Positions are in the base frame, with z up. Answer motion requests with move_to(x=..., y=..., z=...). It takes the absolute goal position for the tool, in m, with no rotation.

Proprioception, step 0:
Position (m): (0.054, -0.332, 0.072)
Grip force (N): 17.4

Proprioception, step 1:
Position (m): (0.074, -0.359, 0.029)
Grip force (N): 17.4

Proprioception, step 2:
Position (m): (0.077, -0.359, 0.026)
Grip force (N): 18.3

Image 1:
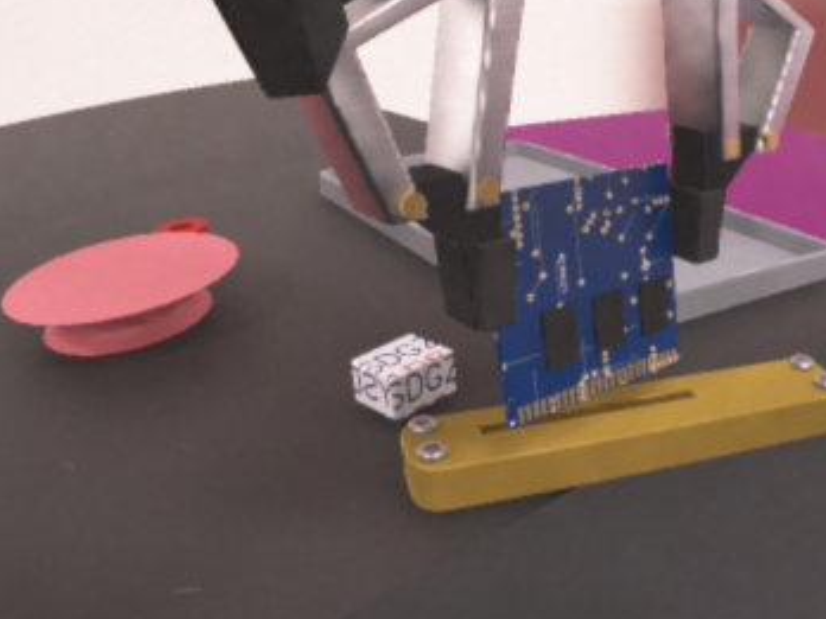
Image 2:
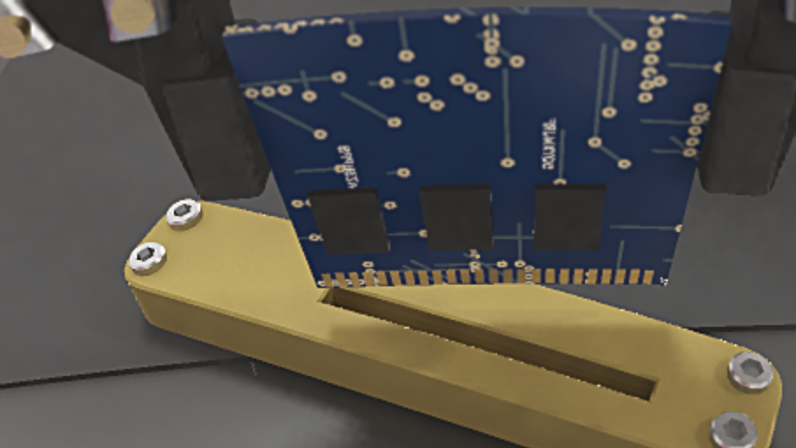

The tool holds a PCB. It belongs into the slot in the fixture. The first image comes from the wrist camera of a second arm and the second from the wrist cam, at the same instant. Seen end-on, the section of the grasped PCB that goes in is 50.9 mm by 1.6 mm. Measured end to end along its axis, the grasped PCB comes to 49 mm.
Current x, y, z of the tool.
(0.077, -0.359, 0.026)

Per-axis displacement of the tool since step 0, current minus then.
(0.023, -0.027, -0.046)

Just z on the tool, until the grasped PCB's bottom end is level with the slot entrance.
move_to(x=0.077, y=-0.359, z=0.019)
